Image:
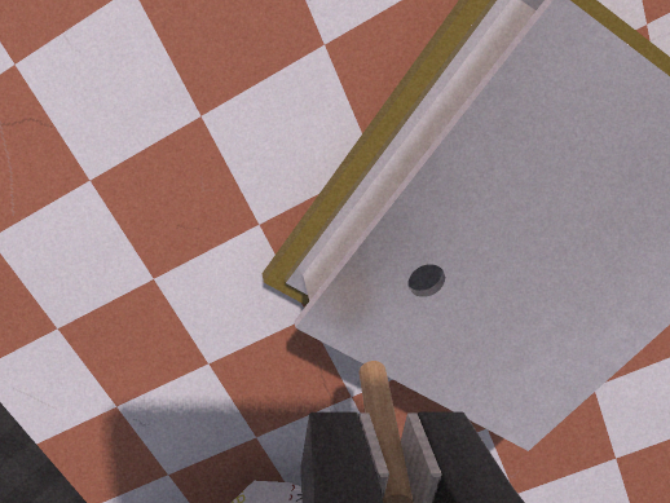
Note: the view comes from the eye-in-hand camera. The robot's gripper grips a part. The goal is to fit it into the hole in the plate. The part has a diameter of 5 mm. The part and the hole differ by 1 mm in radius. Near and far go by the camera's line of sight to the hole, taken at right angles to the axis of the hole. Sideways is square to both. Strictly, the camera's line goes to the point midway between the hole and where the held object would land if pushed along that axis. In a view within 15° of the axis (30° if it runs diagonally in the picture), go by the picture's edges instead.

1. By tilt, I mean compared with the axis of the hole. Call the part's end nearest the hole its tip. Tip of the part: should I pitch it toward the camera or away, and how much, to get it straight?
Toward, 5°
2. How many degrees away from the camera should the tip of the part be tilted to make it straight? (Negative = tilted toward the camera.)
-5°
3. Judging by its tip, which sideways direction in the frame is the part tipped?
Right
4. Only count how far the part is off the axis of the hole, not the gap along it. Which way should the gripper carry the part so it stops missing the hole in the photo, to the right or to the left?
It should carry it to the right.
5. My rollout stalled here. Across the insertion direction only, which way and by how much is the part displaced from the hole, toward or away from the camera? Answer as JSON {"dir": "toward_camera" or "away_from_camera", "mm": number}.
{"dir": "away_from_camera", "mm": 7.4}
